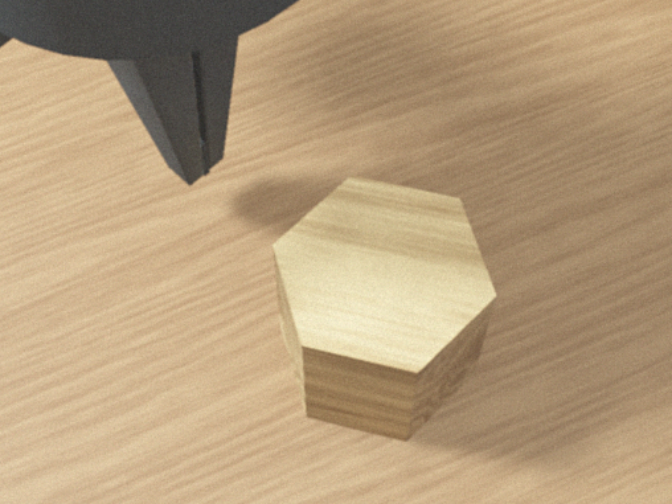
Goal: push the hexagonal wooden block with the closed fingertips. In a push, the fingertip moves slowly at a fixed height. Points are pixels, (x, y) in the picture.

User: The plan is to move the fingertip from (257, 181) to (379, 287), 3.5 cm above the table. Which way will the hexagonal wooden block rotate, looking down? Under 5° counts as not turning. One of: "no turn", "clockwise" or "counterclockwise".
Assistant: no turn
